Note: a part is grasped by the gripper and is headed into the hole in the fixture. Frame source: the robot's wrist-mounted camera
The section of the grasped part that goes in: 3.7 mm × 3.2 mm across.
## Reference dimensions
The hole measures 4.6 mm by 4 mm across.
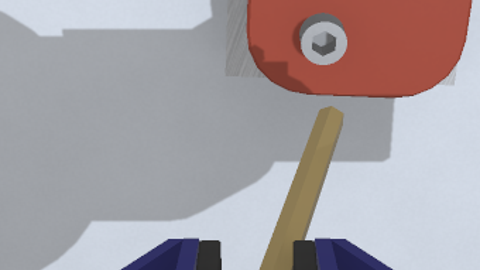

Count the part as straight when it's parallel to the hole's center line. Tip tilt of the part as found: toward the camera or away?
As found, the tip is tilted 9° toward the camera.
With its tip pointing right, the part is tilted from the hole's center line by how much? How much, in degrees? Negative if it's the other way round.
19
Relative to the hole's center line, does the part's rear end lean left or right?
left
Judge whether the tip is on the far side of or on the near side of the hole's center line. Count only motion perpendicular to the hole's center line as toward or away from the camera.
near side
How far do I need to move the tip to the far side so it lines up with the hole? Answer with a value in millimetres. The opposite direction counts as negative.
1
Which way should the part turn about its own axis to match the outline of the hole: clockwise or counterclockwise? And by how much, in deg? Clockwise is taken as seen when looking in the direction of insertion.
clockwise, 3°
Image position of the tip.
(331, 115)
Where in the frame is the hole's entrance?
(324, 43)
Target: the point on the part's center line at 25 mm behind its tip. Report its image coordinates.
(281, 257)
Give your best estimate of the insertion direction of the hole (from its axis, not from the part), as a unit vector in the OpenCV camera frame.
[0.00, -0.37, 0.93]
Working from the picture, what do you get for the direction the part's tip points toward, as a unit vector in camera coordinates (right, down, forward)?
[0.29, -0.55, 0.78]
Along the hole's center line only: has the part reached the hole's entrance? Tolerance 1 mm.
no
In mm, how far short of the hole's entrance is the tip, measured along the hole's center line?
29 mm
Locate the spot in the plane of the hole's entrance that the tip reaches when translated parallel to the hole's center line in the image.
(316, 38)
